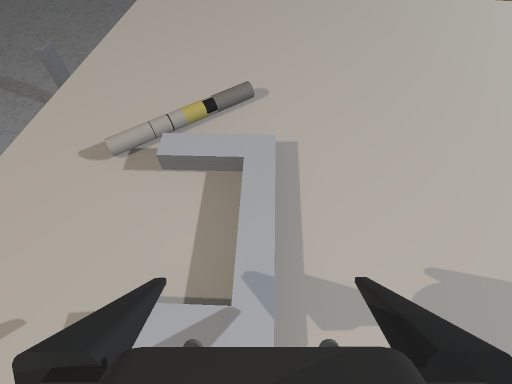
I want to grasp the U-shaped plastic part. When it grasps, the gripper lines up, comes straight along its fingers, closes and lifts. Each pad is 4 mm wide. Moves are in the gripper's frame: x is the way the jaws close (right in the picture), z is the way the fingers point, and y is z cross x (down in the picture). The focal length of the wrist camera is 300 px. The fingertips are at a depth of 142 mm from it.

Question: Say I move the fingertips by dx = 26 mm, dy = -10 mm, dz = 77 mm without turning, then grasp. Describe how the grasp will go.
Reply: It's held firmly, and lifts cleanly.

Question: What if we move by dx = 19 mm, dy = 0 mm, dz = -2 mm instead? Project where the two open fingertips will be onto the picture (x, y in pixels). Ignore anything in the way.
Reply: (206, 282) and (398, 281)

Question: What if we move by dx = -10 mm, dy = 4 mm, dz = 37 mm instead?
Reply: (168, 258) and (317, 257)

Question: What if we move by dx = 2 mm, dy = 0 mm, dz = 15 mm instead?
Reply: (179, 267) and (350, 266)

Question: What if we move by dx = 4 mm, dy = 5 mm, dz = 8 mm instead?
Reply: (179, 282) and (357, 282)

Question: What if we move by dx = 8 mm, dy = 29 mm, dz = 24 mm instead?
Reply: (197, 308) and (353, 307)
